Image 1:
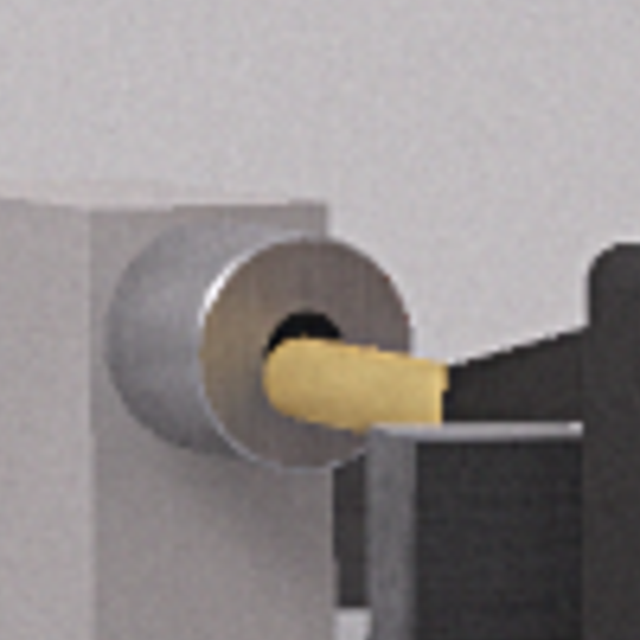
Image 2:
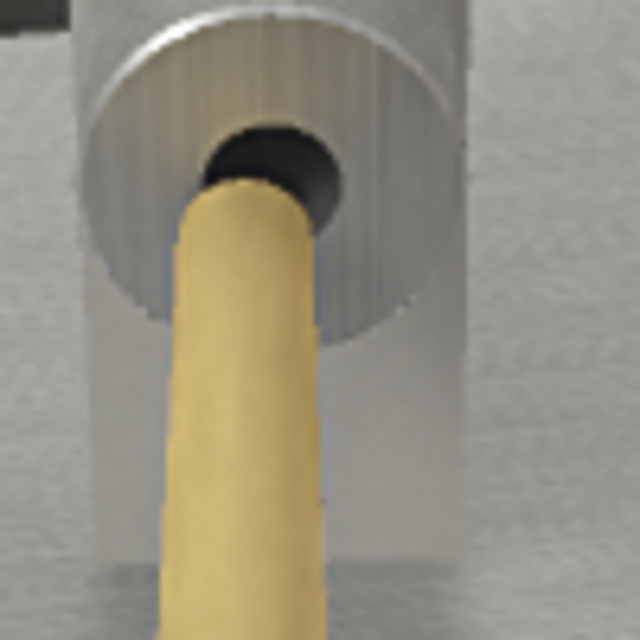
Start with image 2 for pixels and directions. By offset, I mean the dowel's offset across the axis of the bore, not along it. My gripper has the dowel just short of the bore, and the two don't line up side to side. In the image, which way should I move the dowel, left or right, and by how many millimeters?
Right, 1.3 mm
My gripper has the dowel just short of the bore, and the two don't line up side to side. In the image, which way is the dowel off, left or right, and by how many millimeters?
Left, 1.3 mm
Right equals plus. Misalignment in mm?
-1.3 mm
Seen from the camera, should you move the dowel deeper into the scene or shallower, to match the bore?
Shallower
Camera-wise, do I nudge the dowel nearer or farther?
nearer
